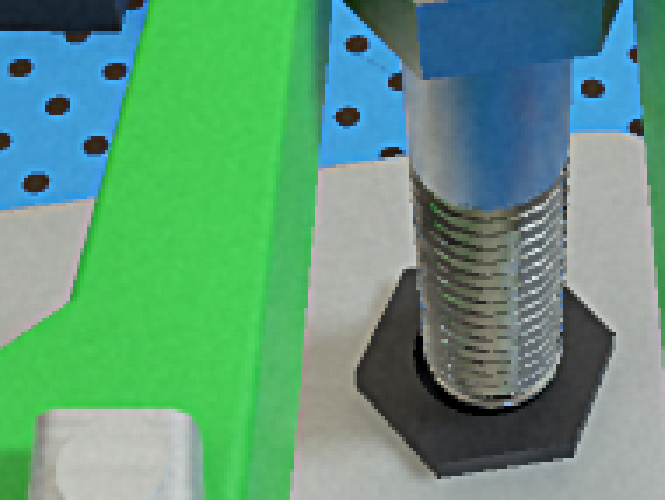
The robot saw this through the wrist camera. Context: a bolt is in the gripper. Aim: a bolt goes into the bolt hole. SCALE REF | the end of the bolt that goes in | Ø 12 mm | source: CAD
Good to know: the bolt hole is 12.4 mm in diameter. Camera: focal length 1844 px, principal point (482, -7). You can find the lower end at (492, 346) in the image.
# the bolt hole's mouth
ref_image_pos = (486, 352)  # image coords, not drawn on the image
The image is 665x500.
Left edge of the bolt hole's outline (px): (413, 352)
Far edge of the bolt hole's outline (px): (485, 292)
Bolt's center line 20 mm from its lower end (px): (490, 220)
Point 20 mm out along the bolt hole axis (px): (485, 210)
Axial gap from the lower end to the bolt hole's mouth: 2.1 mm
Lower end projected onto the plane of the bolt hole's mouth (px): (492, 359)

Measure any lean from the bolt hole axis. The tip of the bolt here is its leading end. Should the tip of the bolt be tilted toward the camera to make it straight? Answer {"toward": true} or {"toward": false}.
{"toward": true}

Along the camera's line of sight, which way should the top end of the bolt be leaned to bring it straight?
Away from the camera

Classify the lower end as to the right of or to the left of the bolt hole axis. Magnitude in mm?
0.6 mm right

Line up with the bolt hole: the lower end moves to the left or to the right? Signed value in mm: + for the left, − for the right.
0.6

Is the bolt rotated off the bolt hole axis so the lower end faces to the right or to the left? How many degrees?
1 degree right

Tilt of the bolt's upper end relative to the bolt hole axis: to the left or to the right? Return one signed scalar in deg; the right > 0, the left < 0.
-1
